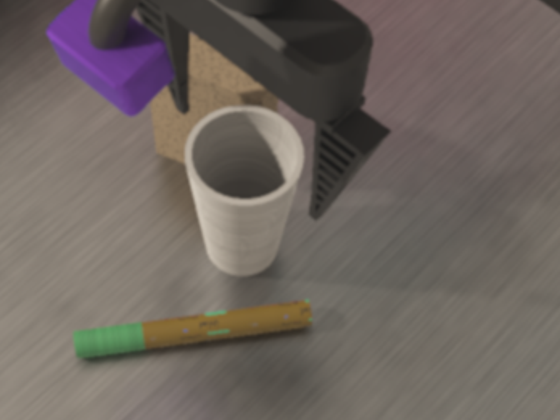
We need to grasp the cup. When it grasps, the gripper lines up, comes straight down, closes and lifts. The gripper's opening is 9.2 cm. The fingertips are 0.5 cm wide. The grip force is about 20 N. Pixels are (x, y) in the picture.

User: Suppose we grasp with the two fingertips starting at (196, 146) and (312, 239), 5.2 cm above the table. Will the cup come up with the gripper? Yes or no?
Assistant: Yes
